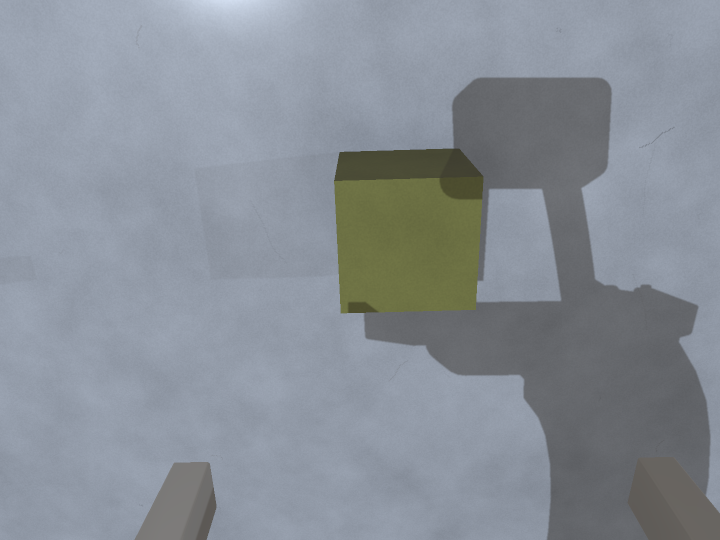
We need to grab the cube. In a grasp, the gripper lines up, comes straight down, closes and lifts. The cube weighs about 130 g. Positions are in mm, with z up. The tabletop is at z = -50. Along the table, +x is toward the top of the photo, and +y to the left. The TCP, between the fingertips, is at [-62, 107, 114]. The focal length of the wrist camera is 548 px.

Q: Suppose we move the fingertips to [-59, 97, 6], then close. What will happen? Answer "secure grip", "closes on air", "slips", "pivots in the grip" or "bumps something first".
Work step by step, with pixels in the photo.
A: Open fingertips: [314, 252] and [525, 249]
Their height above the table: 56 mm
Way in: clear.
Between the pads: nothing. They close 4 mm short of it.
Answer: closes on air
